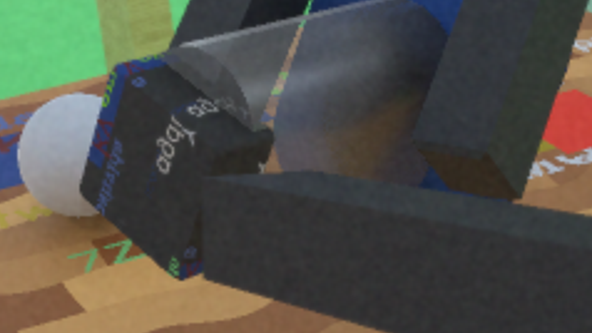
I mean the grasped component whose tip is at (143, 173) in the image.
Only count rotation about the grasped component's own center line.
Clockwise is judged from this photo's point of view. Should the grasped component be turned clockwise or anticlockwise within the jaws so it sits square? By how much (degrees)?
Anticlockwise, 23°
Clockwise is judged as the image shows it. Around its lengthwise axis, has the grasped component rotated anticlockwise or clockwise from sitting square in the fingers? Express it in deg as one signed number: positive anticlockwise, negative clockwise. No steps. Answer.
-23
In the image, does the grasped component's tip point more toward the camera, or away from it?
Toward
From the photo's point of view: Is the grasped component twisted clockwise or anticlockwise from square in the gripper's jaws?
Clockwise
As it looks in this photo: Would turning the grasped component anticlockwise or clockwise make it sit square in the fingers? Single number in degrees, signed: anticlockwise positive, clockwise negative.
23
